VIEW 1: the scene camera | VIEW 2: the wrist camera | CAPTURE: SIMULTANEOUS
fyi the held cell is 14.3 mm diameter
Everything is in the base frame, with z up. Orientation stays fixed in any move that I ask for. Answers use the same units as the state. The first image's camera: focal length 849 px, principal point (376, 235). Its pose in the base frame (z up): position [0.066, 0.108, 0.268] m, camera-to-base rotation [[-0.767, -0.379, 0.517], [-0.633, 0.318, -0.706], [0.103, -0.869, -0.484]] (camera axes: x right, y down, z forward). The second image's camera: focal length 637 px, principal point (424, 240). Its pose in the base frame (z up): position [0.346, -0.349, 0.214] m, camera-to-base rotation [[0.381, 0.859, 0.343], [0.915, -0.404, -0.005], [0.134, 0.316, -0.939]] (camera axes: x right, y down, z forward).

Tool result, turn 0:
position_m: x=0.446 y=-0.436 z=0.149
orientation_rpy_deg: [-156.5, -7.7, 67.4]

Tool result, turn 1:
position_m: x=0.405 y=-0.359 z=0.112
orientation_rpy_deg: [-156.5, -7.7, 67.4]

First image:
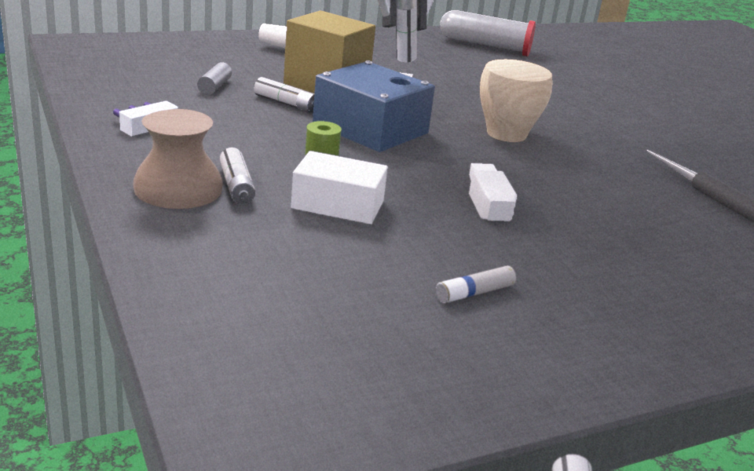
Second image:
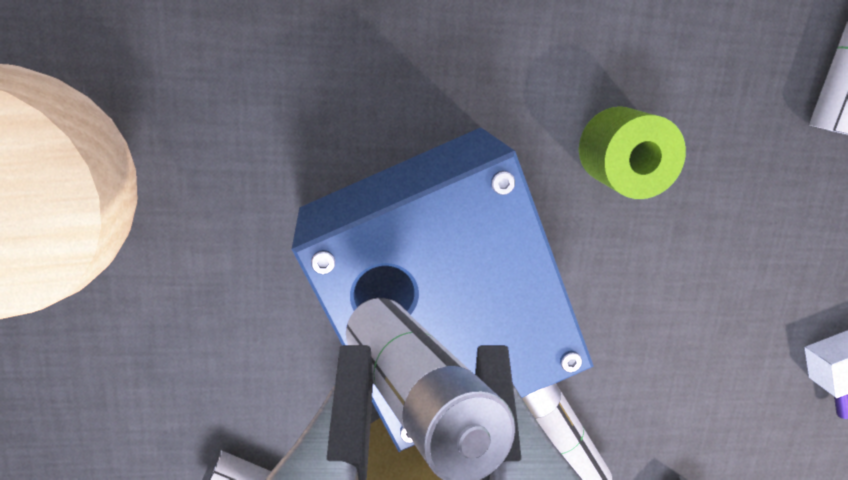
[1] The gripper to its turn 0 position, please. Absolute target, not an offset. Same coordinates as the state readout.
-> x=0.446 y=-0.436 z=0.149

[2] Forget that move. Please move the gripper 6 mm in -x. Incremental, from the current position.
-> x=-0.006 y=0.000 z=0.000
